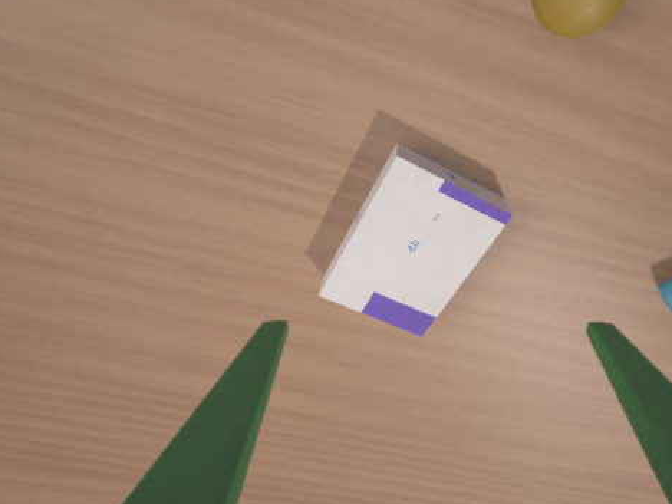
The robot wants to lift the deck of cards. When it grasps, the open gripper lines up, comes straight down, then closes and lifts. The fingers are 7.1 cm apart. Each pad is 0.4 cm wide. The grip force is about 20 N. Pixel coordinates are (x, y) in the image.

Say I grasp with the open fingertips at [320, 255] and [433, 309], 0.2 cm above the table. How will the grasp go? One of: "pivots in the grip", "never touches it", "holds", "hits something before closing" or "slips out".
holds
